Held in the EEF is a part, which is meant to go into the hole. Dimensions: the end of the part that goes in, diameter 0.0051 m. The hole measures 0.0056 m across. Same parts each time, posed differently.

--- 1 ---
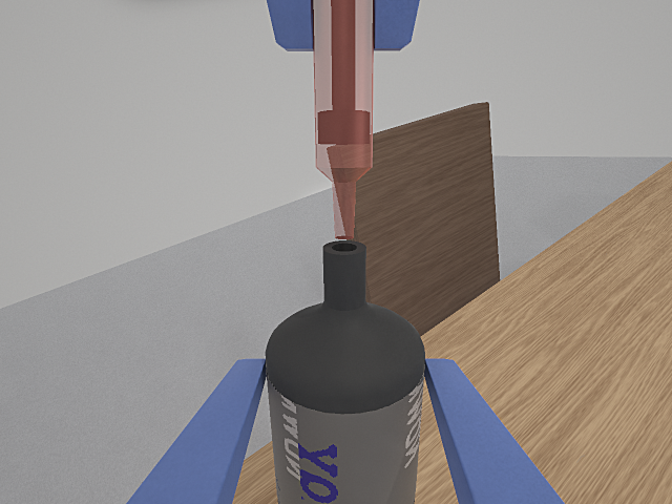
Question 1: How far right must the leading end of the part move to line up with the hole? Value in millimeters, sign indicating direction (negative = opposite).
0.0
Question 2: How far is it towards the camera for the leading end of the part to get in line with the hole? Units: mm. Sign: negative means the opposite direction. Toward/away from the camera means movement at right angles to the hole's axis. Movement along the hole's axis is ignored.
0.0
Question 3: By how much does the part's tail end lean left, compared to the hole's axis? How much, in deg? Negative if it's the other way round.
0
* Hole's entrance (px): [344, 247]

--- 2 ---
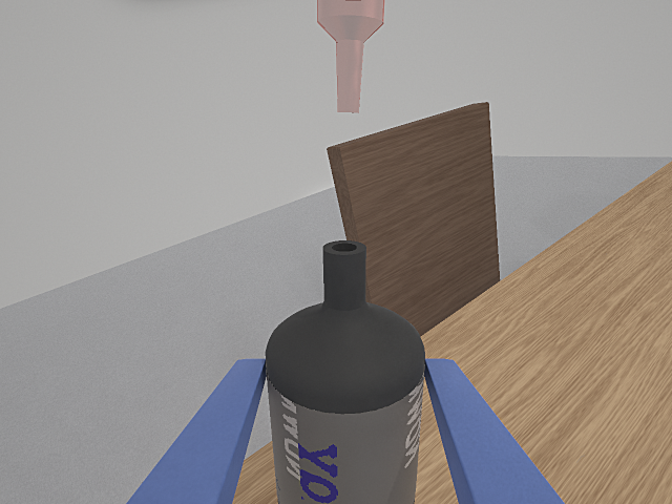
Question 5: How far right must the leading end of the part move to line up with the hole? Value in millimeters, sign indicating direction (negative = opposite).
-0.9
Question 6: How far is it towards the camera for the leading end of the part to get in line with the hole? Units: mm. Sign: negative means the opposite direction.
-1.9
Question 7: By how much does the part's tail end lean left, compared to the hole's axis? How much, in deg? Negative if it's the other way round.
-2
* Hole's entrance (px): [344, 247]

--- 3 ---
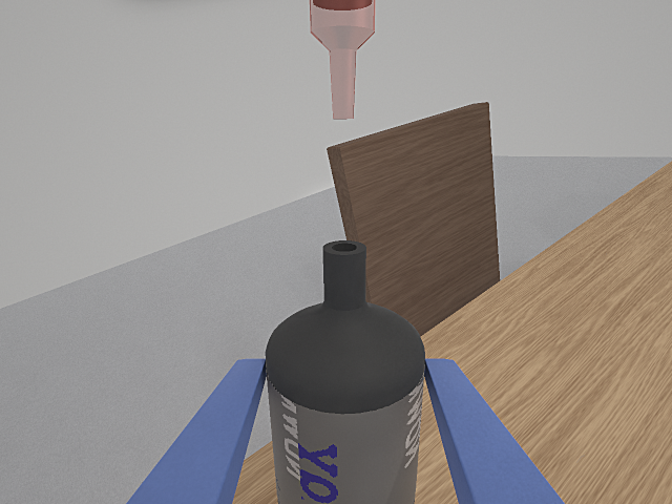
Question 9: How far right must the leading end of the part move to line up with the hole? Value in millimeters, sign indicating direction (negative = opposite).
0.0
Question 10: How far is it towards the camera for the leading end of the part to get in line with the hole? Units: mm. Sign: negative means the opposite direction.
0.0
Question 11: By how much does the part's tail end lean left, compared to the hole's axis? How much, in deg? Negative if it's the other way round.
0
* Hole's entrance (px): [344, 247]

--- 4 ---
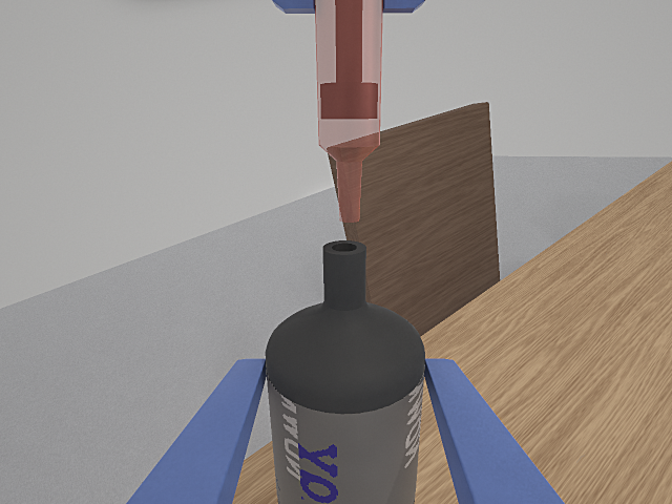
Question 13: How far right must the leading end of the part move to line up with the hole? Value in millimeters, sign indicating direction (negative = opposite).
-1.1
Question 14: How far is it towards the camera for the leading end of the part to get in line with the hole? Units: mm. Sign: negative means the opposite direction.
-3.0
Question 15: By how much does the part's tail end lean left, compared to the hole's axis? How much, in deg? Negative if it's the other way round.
0
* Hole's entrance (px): [344, 247]

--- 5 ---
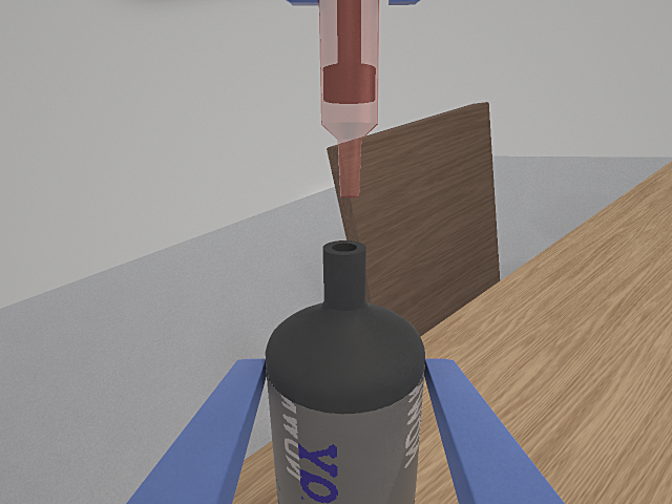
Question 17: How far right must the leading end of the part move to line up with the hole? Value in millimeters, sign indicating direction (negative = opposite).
-1.2
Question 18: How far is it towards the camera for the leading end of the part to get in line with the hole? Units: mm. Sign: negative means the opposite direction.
3.0
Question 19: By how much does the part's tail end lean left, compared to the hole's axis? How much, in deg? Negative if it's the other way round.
0
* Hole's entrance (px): [344, 247]

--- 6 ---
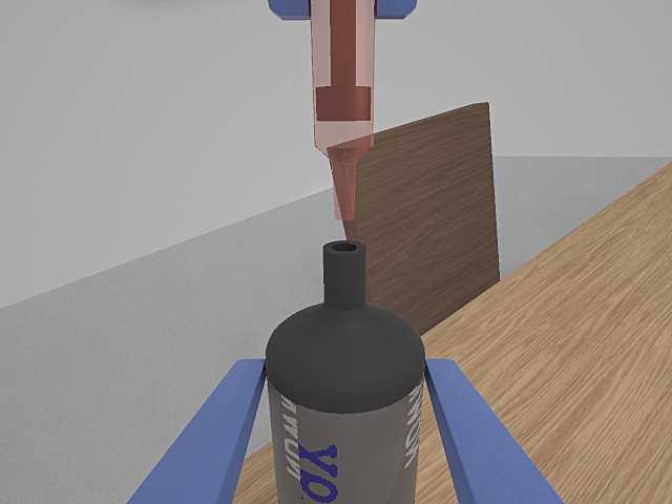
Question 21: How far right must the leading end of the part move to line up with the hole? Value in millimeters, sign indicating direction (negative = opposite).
0.0
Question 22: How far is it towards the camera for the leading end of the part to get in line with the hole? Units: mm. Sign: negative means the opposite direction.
0.0
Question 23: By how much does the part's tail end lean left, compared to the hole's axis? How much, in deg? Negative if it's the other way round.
0
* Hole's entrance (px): [344, 247]

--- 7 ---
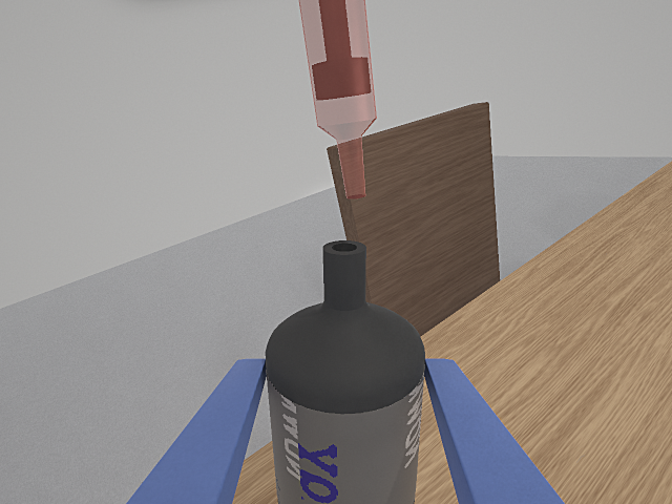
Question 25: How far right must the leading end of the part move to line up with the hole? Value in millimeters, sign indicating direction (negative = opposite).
-2.5
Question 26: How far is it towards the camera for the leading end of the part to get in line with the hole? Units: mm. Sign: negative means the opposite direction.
0.1
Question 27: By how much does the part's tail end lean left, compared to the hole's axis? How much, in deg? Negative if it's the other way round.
7
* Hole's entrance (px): [344, 247]

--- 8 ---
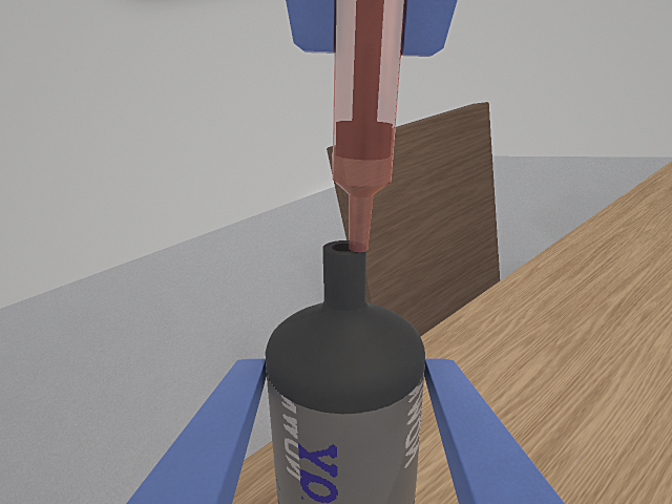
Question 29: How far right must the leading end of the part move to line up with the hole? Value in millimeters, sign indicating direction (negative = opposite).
-3.0
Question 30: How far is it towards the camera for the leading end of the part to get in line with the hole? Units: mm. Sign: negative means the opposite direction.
-1.6
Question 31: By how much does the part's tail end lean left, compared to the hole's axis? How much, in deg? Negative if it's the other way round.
-2
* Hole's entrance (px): [344, 247]
